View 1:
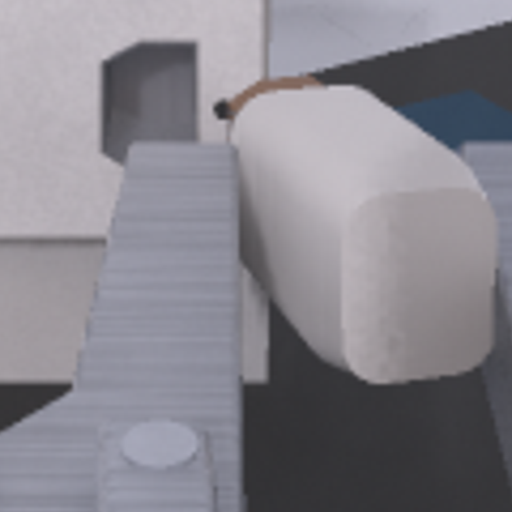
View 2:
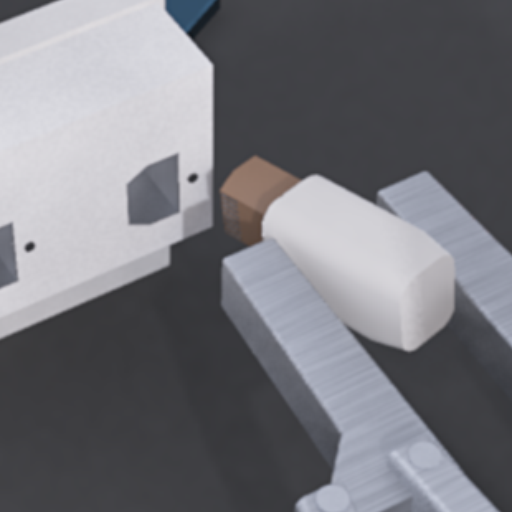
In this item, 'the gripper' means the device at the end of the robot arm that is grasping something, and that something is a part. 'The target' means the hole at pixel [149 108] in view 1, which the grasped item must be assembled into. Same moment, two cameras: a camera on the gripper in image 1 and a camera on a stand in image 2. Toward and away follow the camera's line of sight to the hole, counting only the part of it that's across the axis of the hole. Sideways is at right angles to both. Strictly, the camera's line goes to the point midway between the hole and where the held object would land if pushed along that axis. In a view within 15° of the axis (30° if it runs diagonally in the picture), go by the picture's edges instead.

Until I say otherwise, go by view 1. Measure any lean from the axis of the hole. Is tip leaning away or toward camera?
away
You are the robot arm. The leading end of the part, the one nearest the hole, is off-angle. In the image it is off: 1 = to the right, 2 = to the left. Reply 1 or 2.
2
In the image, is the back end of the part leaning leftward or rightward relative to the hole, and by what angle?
Rightward, 14.7°
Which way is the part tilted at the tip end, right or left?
Left
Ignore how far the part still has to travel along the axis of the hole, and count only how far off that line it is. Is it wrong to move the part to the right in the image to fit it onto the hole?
Yes
